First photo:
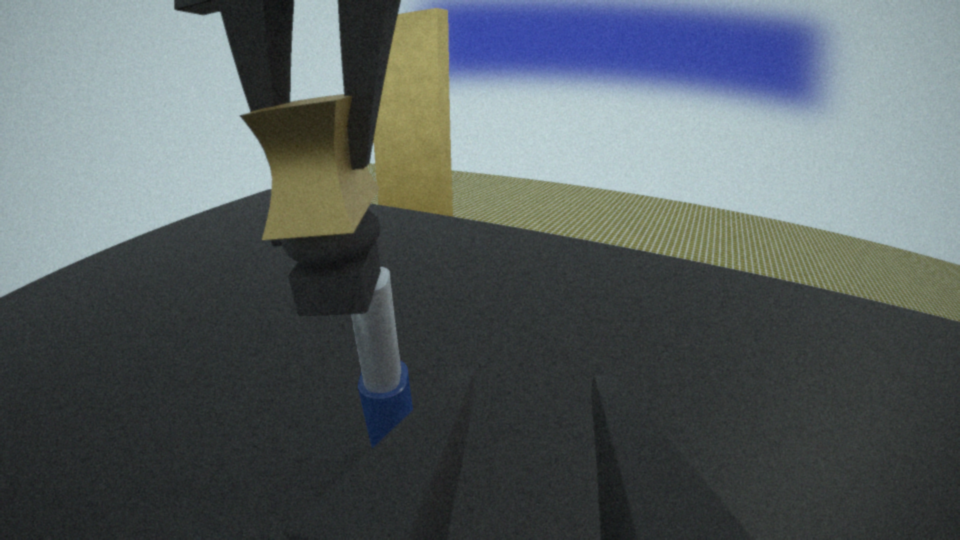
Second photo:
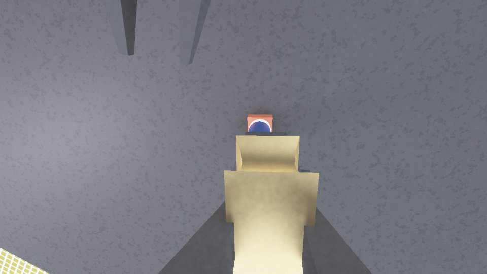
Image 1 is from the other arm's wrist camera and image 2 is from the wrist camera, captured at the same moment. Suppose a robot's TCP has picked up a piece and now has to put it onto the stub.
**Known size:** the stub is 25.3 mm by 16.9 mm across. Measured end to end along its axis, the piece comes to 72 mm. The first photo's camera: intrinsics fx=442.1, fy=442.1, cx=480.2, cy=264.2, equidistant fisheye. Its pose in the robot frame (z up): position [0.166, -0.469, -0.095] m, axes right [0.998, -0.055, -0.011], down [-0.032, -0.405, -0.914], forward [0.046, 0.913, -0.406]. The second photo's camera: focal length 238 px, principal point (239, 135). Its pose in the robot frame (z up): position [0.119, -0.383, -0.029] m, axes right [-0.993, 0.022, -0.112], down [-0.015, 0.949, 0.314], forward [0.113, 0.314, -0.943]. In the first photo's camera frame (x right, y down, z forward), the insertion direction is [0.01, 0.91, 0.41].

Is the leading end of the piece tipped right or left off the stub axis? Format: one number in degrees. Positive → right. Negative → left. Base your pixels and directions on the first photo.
2

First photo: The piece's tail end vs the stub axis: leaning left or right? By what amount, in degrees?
2° left

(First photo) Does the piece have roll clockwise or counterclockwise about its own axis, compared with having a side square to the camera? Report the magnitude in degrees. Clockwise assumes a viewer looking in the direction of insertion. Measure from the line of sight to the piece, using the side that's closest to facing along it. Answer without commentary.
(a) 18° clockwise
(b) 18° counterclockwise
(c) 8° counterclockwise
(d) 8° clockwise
a

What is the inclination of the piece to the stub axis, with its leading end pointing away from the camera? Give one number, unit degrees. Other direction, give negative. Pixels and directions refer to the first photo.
1

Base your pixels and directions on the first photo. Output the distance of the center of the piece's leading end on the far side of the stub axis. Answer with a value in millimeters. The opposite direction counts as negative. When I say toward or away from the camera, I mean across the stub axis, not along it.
-15

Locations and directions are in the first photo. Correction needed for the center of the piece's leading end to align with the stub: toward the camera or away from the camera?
Away

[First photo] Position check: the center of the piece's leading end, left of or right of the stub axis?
Left
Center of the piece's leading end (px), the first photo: (341, 291)
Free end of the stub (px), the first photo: (368, 278)
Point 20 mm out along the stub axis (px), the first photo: (363, 233)
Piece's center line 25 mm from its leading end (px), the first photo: (330, 230)
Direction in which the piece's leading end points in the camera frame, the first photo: [0.04, 0.90, 0.43]
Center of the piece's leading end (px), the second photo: (265, 158)
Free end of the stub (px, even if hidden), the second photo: (254, 180)
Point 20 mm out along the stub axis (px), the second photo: (252, 196)
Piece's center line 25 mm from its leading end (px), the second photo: (266, 175)
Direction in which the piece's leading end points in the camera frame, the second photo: [0.08, -0.29, 0.95]
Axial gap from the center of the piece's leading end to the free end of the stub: 3 mm
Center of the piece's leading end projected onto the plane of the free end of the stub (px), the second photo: (265, 156)
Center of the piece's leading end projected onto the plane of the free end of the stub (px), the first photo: (343, 299)

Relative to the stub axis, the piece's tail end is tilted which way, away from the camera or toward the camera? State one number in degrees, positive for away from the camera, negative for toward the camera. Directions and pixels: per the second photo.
-1

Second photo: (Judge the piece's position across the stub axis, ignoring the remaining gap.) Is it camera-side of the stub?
Yes.

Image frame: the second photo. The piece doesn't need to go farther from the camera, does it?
Yes, it does.
